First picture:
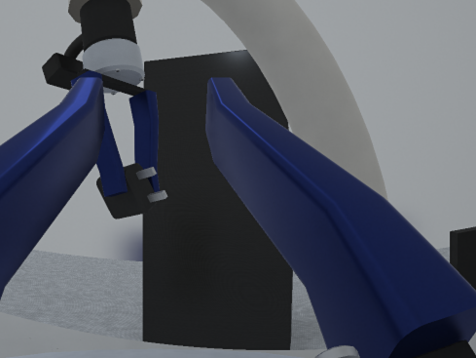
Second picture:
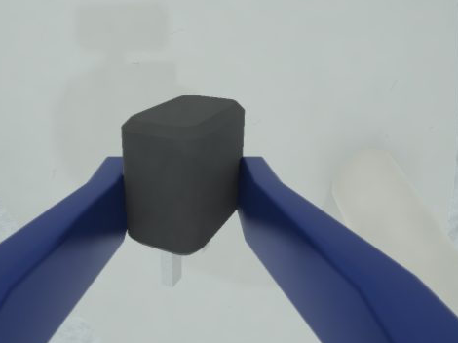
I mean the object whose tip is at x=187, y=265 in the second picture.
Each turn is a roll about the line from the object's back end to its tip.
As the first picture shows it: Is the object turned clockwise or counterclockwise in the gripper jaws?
counterclockwise
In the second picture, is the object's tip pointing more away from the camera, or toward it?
away
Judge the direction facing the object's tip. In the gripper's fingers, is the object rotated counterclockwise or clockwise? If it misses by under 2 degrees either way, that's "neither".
counterclockwise
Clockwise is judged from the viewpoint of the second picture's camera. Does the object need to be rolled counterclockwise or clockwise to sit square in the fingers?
counterclockwise
